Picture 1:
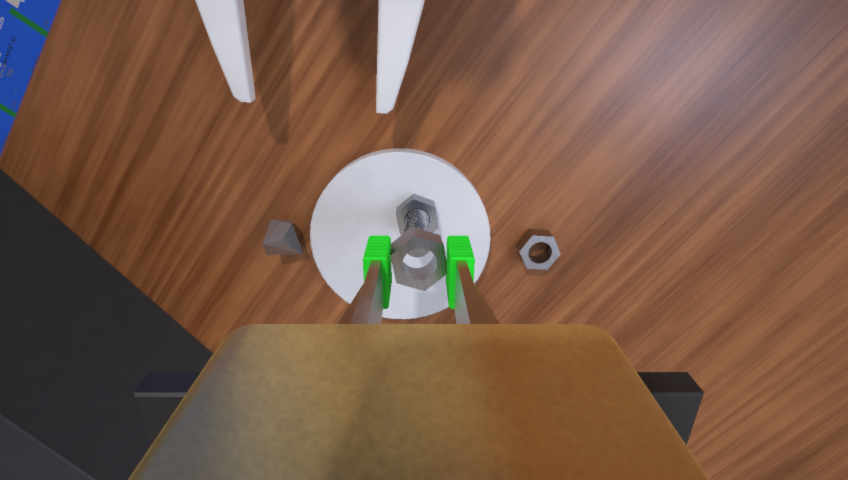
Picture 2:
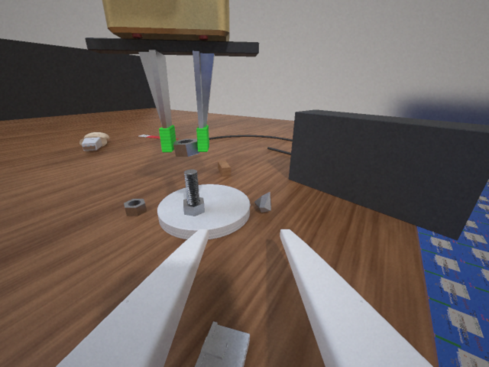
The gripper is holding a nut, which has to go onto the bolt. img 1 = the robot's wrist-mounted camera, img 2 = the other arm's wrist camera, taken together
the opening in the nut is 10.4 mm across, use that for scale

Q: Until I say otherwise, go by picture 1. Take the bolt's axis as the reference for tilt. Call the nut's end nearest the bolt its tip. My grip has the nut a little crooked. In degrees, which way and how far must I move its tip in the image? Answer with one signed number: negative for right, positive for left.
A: -5°
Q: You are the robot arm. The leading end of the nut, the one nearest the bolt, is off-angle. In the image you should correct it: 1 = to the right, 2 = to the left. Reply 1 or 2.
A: 1
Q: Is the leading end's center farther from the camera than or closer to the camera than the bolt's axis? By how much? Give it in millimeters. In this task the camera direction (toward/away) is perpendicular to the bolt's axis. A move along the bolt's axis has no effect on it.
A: closer, 3.7 mm
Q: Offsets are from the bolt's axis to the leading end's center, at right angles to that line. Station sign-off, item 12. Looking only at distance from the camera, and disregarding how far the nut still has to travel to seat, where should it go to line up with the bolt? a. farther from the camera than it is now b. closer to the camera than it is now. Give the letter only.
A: a
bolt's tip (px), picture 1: (417, 245)
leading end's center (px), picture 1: (417, 252)
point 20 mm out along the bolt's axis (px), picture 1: (416, 270)
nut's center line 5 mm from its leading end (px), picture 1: (418, 259)
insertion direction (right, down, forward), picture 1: [0.00, -0.37, 0.93]
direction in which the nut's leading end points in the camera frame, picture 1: [-0.10, -0.37, 0.92]
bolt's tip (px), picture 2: (190, 171)
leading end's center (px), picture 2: (187, 153)
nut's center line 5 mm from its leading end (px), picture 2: (186, 146)
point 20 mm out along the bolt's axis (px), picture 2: (188, 145)
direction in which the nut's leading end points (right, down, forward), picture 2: [0.08, 0.91, 0.41]
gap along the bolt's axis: 15.1 mm
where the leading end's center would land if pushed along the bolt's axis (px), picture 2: (189, 173)
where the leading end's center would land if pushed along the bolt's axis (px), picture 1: (417, 235)
